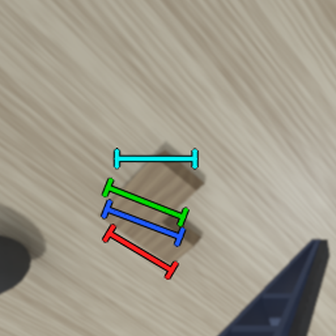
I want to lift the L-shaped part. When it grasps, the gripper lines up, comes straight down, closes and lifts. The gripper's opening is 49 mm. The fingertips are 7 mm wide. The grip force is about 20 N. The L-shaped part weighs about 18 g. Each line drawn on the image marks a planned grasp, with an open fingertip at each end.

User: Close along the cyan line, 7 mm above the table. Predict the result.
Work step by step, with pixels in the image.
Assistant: Open fingertips: [116, 158] and [194, 158]
Way in: clear.
The fingers overlap it by 3 mm from their tips.
They meet a corner or a slope.
That's too steep for friction to hold.
Answer: It slips out as the fingers close.
